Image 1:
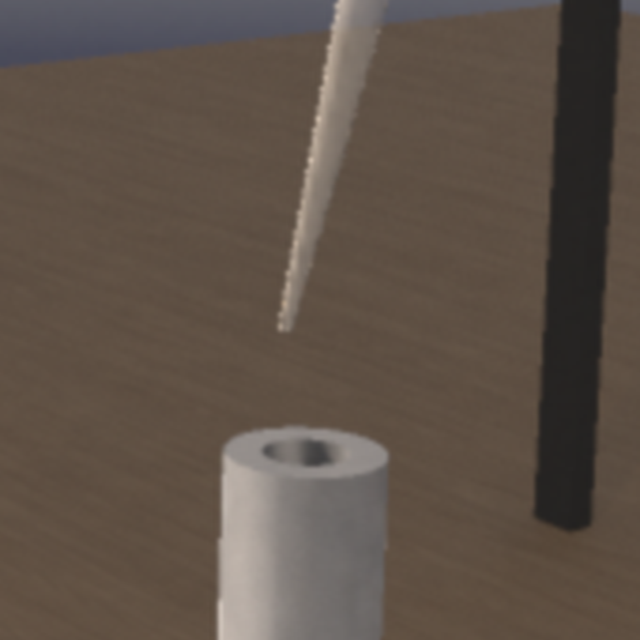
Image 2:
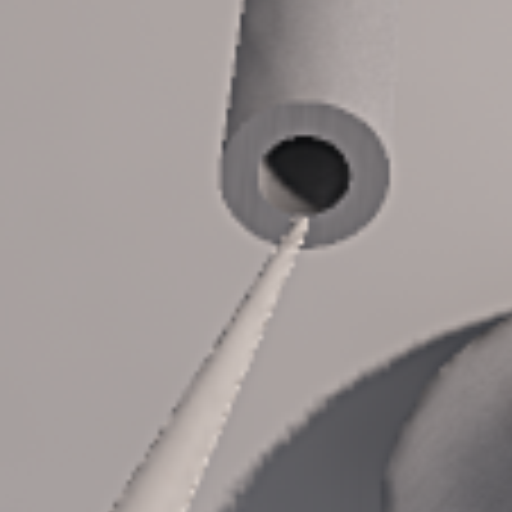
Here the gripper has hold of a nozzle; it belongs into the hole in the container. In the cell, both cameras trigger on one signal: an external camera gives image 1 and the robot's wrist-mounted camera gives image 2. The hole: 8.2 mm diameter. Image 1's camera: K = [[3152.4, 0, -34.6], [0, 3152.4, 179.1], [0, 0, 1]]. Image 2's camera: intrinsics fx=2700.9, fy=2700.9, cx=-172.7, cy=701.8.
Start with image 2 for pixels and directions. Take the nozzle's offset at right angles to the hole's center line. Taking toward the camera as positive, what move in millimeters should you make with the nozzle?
-3 mm
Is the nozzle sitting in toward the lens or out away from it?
in
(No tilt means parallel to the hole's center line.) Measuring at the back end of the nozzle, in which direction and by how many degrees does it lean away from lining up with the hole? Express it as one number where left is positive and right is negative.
+13°
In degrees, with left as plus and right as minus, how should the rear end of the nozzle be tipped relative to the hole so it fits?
-13°
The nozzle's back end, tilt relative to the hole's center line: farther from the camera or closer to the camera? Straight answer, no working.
Farther
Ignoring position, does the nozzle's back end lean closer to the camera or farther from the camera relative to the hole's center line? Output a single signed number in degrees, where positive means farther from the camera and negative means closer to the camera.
2
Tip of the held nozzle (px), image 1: (285, 328)
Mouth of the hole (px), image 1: (306, 452)
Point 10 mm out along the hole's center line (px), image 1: (309, 348)
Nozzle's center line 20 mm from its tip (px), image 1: (333, 126)
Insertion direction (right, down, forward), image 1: [-0.01, 0.98, 0.22]
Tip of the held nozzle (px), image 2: (301, 221)
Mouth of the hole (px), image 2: (303, 176)
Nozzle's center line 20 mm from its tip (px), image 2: (231, 354)
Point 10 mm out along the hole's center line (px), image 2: (297, 236)
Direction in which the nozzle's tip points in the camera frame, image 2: [0.40, -0.65, 0.65]
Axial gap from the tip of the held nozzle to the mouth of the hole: 12 mm
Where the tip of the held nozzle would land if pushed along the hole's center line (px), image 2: (308, 147)
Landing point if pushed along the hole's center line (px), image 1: (281, 457)
